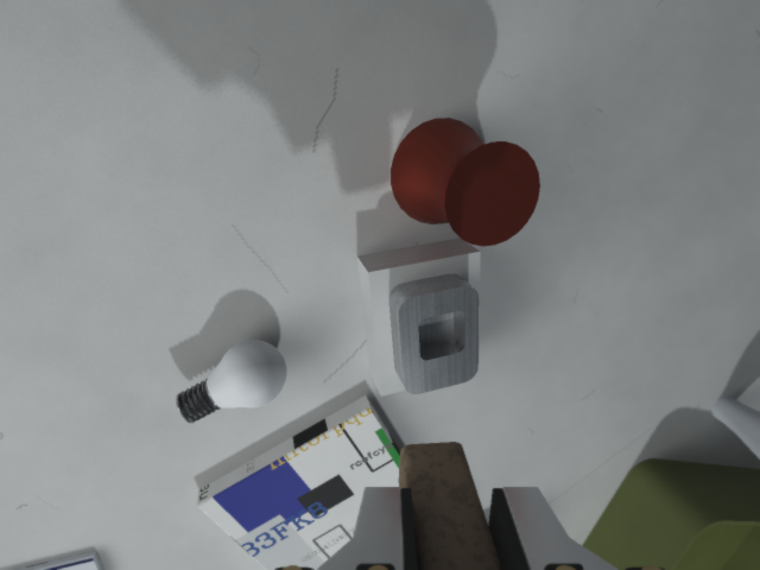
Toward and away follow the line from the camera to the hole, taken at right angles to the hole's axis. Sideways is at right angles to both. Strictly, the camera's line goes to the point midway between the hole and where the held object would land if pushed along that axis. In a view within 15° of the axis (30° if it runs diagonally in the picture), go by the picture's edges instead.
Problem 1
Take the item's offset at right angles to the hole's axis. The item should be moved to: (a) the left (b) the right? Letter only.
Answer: b
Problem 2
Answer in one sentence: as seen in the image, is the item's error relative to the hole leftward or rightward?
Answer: Its error is leftward.
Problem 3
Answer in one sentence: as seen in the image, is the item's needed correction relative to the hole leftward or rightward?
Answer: Its needed correction is rightward.
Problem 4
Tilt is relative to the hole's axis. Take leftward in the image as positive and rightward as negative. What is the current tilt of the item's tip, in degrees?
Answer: -11°
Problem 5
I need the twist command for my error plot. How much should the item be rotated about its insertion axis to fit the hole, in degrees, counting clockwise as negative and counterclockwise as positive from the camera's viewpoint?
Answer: 5°
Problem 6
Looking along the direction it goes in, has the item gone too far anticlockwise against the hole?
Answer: No
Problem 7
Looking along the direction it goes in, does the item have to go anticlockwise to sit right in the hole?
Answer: Yes
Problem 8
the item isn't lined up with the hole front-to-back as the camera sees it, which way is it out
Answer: back, away from the camera
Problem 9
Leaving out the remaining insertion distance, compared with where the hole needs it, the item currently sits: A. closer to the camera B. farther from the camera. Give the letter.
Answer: B
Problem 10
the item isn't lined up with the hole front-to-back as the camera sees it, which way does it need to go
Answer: forward, toward the camera
